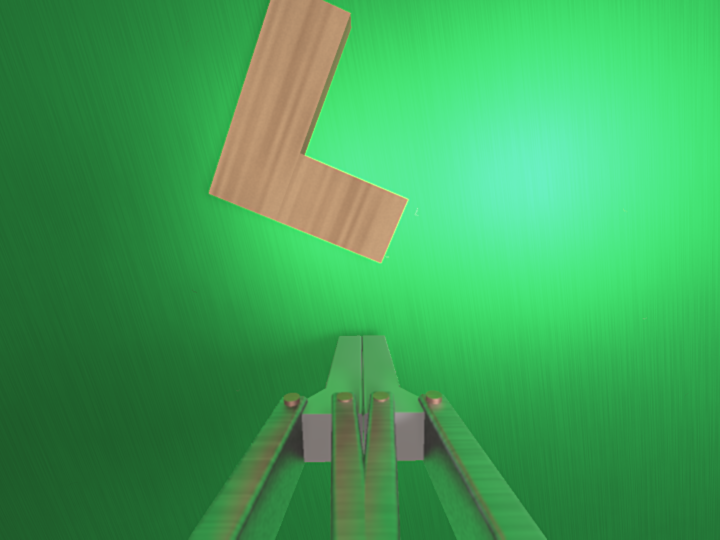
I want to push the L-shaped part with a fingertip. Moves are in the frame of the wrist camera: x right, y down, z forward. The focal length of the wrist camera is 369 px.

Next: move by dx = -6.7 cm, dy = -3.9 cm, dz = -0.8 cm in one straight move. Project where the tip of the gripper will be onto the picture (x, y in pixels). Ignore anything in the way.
(196, 260)

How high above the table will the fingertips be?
0.6 cm

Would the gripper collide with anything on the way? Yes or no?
No
